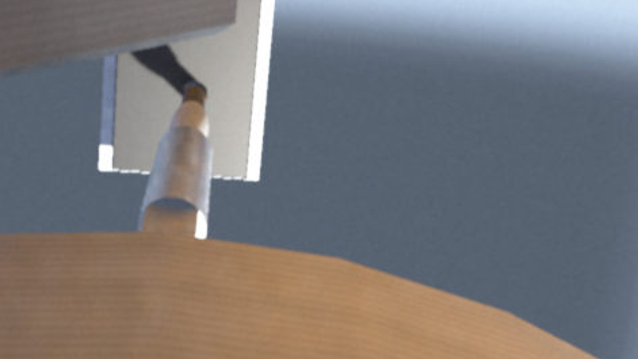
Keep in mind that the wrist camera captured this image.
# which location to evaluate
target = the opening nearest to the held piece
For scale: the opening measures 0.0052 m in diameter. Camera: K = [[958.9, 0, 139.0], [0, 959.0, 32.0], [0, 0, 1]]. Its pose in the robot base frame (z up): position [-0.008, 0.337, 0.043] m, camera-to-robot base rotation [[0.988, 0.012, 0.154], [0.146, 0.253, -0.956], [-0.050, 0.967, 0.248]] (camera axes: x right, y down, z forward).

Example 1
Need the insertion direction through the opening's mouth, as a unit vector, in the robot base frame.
[0.19, -0.98, 0.00]
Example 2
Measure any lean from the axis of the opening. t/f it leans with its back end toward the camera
false
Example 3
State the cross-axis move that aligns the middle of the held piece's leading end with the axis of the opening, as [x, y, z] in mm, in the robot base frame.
[0.0, 0.0, -0.1]
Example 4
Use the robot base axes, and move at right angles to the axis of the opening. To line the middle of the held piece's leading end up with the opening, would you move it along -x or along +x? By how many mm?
0.0 mm
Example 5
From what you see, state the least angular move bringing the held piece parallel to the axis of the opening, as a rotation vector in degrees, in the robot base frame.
[-2, 0, -4]
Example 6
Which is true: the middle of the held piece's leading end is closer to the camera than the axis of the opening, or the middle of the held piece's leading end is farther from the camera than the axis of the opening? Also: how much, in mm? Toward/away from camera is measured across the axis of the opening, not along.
Farther, 0.1 mm
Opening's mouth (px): [194, 93]
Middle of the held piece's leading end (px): [194, 96]
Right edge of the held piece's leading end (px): [206, 96]
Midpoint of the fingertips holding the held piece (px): [158, 273]
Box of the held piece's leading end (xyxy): [183, 85, 206, 107]
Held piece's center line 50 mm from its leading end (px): [174, 212]
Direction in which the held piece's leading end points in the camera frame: [0.11, -0.28, 0.95]
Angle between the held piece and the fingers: 4 deg
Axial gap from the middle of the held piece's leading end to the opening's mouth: 1.4 mm
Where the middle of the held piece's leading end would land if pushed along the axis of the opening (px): [194, 94]
